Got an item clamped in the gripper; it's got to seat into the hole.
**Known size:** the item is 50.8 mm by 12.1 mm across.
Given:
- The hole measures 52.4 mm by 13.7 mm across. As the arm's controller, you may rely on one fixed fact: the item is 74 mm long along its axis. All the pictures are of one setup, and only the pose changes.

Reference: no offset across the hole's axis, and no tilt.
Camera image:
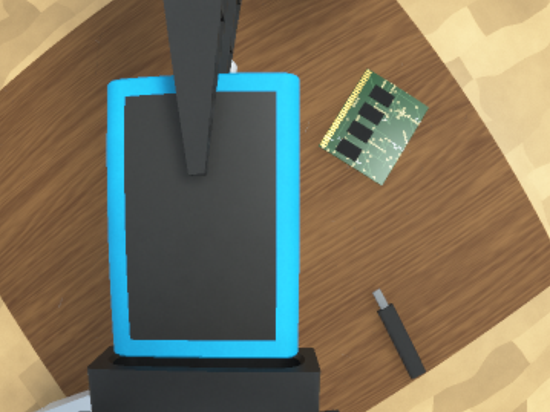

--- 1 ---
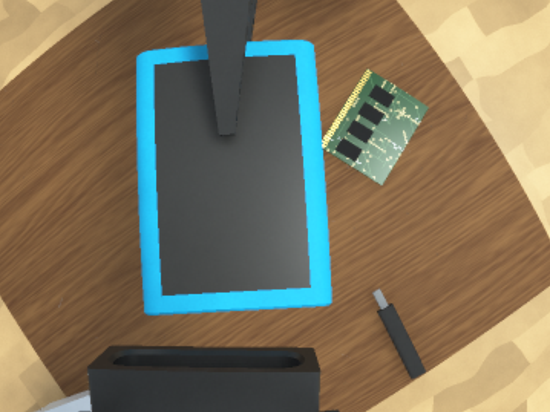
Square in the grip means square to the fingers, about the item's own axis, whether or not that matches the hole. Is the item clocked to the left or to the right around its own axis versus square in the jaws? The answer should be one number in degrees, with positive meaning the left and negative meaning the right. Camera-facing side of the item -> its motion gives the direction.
-0.5
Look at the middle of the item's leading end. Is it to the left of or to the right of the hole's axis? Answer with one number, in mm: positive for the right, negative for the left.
9.2
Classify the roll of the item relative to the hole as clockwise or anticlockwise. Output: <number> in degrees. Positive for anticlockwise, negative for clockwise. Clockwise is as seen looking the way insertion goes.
1.1
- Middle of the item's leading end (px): (237, 309)
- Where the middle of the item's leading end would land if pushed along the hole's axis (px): (238, 357)

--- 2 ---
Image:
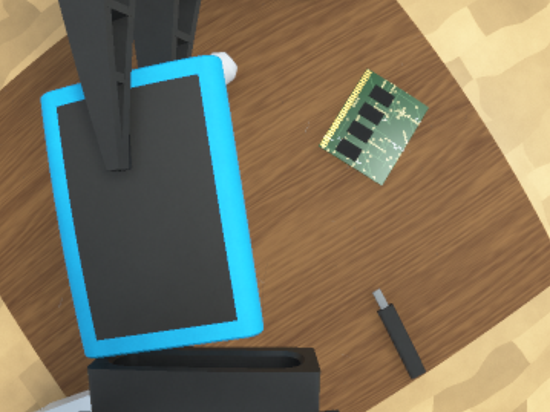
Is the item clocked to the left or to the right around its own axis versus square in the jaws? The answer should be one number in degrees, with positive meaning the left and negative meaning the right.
-21.2
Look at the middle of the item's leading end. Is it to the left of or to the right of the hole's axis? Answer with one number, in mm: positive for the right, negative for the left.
-8.8
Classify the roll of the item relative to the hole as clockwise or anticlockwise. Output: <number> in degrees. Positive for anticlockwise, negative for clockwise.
0.0
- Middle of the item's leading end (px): (172, 343)
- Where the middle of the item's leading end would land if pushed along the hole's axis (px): (173, 358)
